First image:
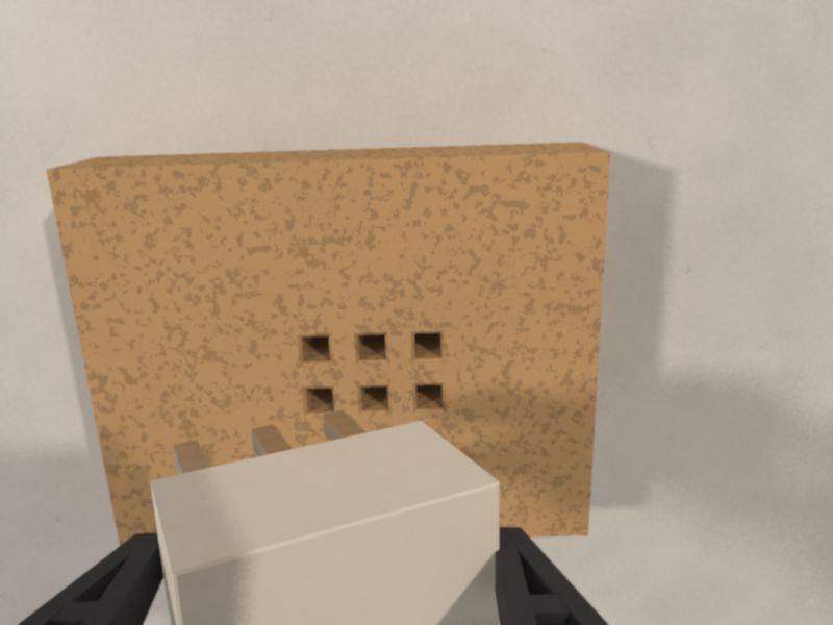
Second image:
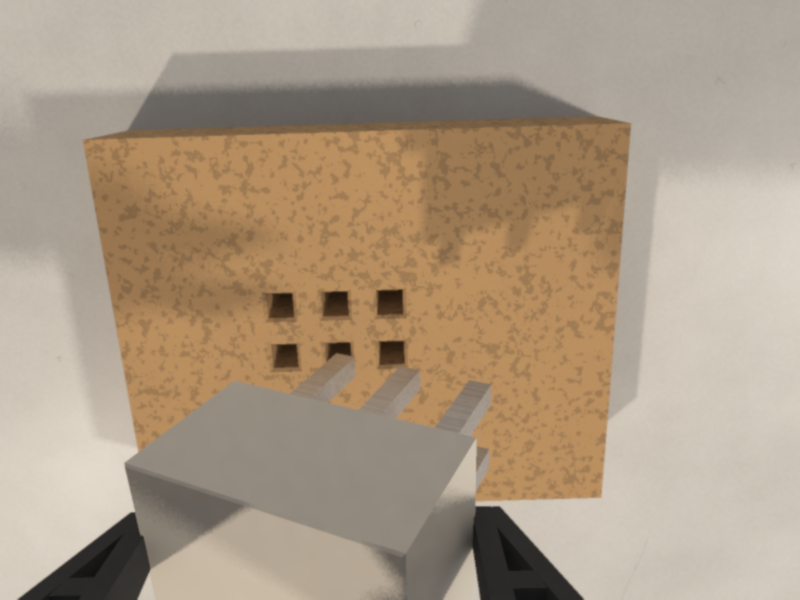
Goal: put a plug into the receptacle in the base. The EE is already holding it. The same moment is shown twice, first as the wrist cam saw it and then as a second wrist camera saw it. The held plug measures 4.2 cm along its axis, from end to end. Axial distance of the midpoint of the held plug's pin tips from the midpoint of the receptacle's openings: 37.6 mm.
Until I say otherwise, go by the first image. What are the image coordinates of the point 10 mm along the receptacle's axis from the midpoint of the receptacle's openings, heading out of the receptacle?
(370, 394)
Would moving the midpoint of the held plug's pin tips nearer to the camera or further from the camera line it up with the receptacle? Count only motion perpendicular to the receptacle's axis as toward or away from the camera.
Nearer
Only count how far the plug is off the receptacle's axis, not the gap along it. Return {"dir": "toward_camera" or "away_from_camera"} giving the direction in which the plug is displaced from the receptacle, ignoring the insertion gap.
{"dir": "away_from_camera"}
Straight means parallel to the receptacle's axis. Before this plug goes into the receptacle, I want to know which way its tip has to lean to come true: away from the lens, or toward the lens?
Toward the lens
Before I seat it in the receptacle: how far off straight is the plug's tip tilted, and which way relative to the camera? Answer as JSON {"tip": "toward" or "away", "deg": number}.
{"tip": "away", "deg": 11.8}
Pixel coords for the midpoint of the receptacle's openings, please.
(373, 374)
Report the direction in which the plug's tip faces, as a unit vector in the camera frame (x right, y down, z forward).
[-0.44, -0.21, 0.88]
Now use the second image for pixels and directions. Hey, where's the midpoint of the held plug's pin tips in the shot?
(411, 409)
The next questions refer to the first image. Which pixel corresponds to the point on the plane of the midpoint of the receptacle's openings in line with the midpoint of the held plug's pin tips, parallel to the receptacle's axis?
(300, 377)
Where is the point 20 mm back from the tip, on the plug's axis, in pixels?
(301, 529)
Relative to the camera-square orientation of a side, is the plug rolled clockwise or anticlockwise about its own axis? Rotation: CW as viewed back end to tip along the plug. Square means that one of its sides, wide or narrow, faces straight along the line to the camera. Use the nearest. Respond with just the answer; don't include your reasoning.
Clockwise
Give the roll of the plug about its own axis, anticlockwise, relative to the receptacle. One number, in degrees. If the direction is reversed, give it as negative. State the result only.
-0.9
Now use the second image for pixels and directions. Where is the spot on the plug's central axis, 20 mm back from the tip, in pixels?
(353, 479)
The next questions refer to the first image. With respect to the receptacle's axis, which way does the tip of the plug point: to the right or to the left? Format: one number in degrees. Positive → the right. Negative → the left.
-23.2
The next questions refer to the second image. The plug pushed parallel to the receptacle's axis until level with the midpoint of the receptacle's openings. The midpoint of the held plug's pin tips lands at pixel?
(407, 327)
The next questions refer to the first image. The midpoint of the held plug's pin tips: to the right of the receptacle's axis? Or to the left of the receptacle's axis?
Left
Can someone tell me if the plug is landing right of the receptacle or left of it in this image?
It's landing left of it.
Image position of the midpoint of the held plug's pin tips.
(266, 470)
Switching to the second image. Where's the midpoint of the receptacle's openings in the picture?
(336, 330)
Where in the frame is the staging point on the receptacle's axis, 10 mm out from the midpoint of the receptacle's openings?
(332, 348)
